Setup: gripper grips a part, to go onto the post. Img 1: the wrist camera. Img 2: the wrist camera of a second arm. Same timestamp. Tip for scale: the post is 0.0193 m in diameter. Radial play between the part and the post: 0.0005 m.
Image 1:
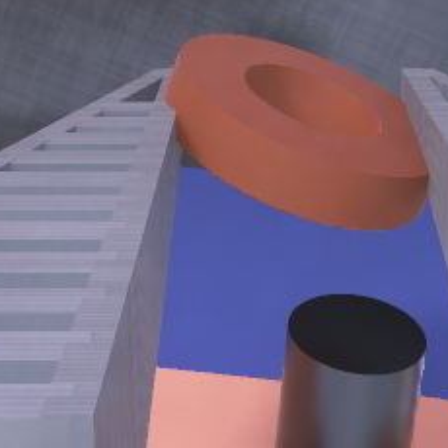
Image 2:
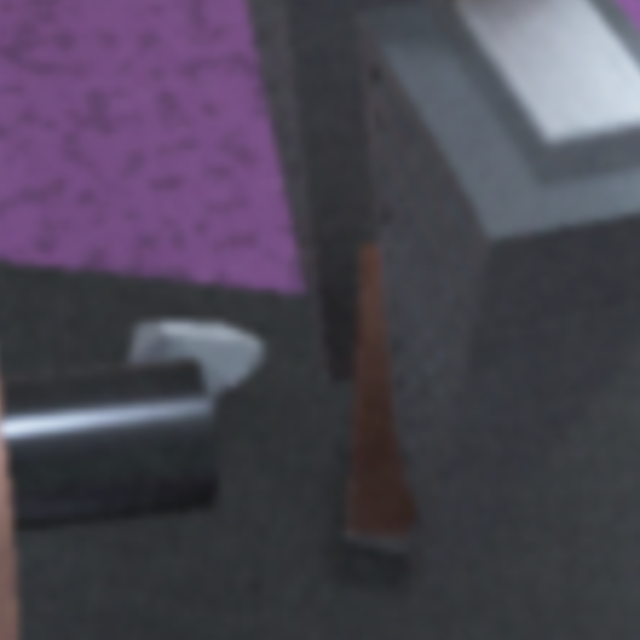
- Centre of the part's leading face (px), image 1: x=292, y=149
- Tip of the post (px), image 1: x=356, y=331
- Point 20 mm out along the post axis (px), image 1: x=373, y=200
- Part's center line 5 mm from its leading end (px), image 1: x=305, y=118
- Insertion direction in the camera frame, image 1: [-0.09, 0.97, 0.24]
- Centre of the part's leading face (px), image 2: x=355, y=387
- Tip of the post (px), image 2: x=203, y=432
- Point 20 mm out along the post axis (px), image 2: x=355, y=414
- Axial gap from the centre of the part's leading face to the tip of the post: 23 mm
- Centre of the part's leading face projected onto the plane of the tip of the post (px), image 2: x=187, y=406
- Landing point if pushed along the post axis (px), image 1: x=276, y=298

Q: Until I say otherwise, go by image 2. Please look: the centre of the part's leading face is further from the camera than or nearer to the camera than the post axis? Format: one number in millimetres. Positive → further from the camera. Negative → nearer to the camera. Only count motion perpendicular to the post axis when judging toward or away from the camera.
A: 13

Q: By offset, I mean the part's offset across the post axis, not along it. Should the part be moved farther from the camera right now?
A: No

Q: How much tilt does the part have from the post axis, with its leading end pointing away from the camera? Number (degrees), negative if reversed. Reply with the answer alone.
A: 11

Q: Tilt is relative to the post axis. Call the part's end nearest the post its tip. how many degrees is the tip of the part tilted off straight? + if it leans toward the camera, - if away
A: -11°

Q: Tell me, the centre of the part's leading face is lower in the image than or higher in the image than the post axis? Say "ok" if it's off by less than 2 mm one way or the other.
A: Higher

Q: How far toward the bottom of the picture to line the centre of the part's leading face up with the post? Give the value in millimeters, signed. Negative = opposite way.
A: 4
